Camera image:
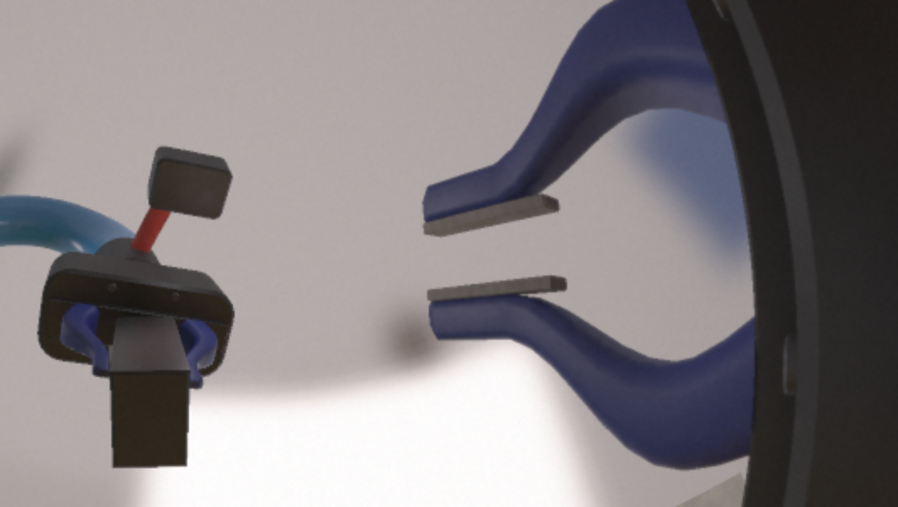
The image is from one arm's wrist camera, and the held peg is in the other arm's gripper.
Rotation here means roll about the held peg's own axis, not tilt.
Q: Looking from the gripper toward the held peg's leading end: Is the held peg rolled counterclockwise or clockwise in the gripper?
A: Clockwise

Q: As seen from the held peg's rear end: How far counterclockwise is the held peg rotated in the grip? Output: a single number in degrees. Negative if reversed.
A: -10

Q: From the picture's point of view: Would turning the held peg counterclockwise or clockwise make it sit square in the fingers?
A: Clockwise

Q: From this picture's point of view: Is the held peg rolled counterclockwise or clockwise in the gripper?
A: Counterclockwise
